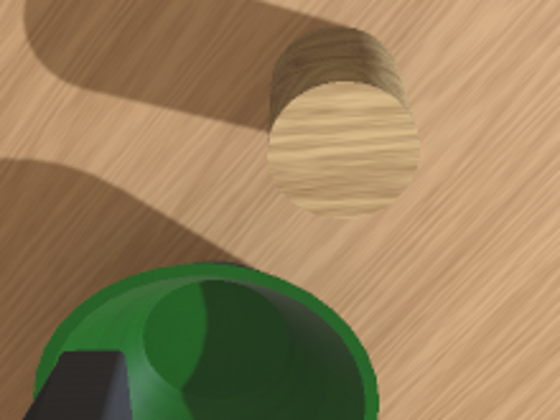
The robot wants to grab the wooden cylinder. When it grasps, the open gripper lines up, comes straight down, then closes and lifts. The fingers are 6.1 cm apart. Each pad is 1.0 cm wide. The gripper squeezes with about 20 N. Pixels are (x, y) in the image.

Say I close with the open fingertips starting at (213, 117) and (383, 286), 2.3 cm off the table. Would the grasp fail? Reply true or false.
true
